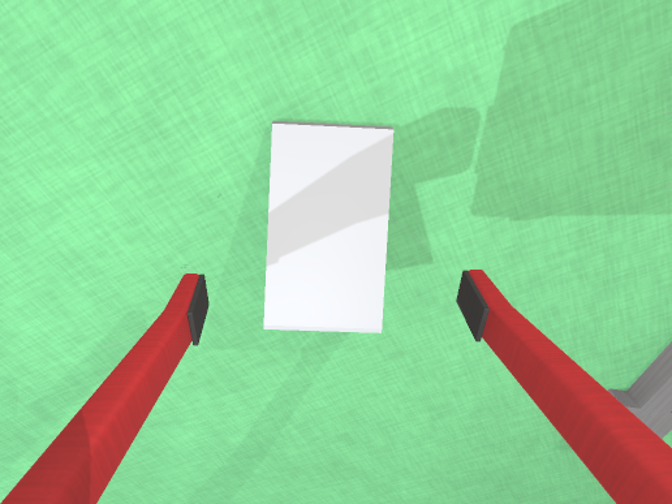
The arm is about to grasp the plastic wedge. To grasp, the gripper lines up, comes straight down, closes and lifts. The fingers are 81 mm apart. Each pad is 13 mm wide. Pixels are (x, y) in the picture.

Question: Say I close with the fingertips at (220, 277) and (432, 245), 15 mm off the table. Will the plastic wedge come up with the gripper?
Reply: Yes.
